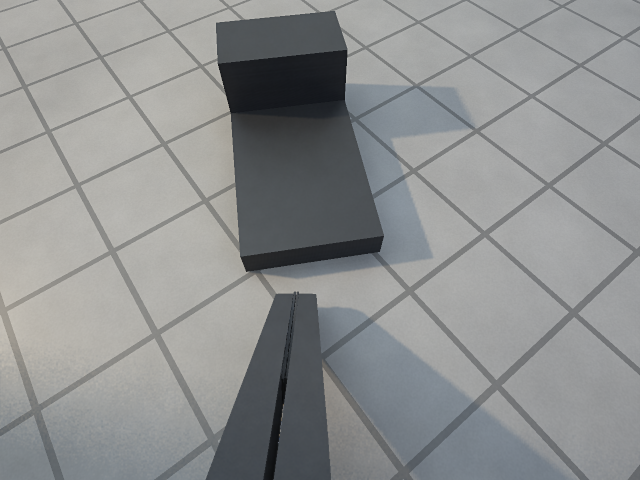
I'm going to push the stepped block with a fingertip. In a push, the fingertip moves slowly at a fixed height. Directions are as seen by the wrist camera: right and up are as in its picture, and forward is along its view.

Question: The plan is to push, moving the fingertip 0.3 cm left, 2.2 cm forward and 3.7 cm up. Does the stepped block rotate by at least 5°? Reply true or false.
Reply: false

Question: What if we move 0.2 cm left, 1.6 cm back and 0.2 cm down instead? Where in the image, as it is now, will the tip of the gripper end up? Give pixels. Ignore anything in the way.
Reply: (287, 317)

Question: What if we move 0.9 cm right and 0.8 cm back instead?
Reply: (322, 306)

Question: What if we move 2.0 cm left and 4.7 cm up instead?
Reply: (241, 173)

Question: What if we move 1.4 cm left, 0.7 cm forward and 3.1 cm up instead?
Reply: (260, 218)
